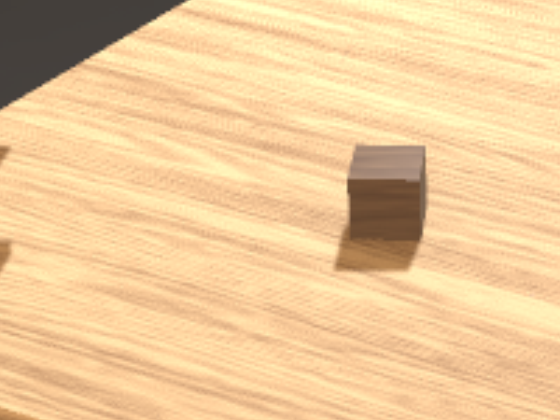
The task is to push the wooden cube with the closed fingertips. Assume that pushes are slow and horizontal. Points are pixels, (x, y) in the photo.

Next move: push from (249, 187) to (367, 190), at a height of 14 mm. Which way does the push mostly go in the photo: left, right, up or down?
right

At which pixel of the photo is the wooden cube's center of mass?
(388, 192)

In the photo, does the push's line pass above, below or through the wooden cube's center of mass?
Through it

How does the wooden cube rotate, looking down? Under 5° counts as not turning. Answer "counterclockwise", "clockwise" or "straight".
straight
